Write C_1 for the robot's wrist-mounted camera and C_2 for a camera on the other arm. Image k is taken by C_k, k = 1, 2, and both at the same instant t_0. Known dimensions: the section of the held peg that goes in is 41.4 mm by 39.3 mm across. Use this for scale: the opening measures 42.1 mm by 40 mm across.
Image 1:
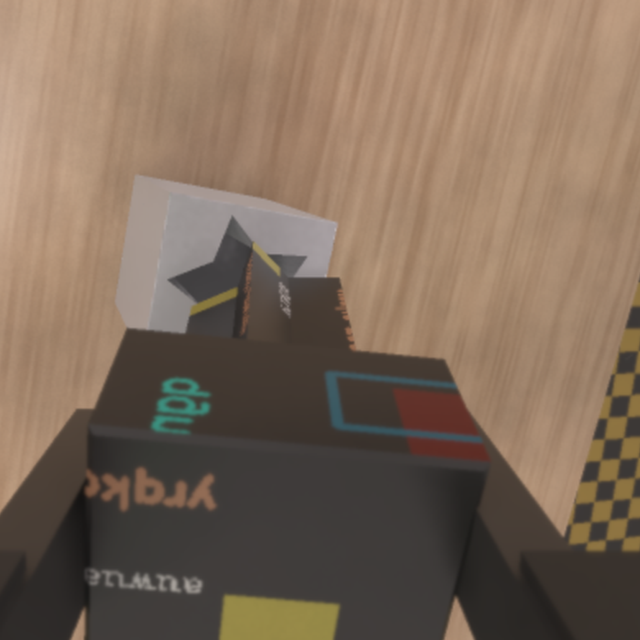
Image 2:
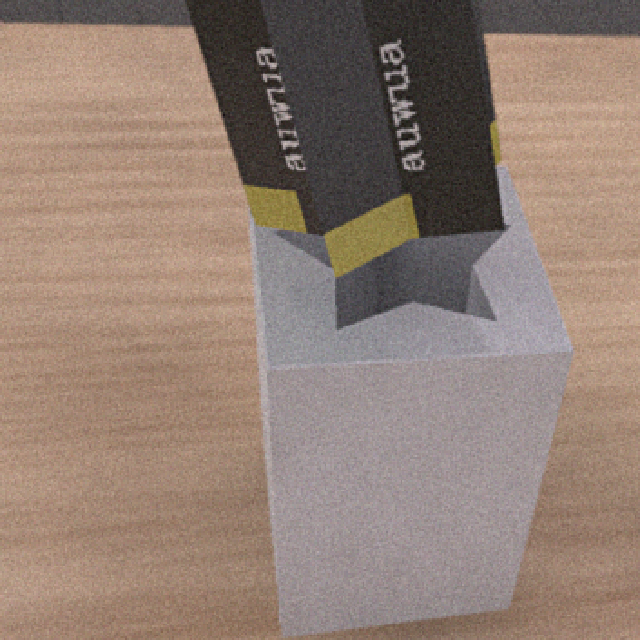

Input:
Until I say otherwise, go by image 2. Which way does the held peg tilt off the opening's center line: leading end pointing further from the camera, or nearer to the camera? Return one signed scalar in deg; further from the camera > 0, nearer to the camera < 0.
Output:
-11.4

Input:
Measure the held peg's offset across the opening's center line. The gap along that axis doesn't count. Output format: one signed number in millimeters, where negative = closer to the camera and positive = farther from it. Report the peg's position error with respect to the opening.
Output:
-5.9

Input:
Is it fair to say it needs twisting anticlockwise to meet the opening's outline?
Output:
No

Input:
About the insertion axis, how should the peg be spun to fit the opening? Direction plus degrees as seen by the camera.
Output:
CW 6.7°

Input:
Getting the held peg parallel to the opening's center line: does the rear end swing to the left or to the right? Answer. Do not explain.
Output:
right

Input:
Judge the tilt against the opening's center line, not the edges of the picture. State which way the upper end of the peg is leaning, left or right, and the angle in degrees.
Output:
Left, 14.8 degrees

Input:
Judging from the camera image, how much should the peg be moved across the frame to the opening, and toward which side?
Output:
2.0 mm toward the right

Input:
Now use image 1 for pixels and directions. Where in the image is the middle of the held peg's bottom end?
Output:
[270, 314]

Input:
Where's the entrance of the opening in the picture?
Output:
[241, 290]

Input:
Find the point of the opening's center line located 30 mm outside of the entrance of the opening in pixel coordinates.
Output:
[270, 313]

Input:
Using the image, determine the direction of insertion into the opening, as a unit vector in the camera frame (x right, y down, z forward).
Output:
[-0.28, -0.25, 0.93]

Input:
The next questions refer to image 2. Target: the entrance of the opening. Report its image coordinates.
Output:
[401, 253]

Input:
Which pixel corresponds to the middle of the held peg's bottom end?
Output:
[392, 207]

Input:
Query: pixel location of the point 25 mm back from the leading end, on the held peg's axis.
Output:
[356, 45]

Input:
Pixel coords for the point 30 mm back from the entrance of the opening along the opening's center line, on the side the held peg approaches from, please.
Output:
[412, 95]

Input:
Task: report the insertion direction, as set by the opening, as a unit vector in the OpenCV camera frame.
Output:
[-0.15, 0.65, 0.74]

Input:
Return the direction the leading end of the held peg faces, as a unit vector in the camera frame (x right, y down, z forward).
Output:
[0.12, 0.78, 0.61]

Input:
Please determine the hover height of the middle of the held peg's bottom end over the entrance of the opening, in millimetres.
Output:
13.7 mm

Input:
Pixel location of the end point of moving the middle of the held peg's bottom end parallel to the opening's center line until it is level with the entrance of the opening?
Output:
[387, 275]

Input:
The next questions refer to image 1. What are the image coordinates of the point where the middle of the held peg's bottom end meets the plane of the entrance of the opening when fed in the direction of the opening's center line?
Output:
[256, 303]
